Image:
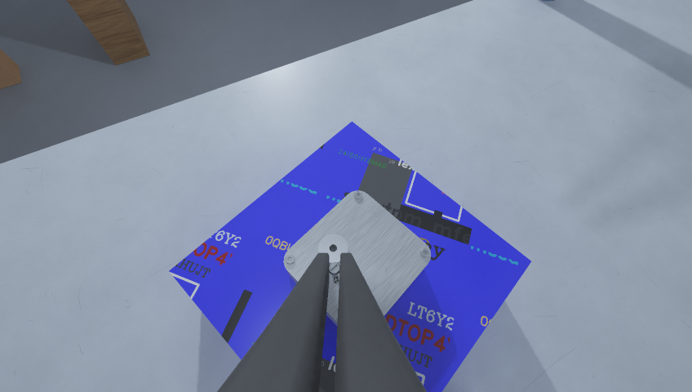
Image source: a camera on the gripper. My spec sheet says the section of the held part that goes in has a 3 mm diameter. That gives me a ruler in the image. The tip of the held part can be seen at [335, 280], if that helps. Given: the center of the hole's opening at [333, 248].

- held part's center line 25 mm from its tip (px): [334, 268]
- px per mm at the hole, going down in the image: 1.6
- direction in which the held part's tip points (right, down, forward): [0.00, 0.47, 0.89]
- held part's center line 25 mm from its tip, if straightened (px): [336, 270]
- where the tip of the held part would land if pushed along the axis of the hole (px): [335, 283]

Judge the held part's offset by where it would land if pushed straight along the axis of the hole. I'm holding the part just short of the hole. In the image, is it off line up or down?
down

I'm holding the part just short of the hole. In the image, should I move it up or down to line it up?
up

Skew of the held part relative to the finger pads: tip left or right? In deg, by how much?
0.0°
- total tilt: 2.9°
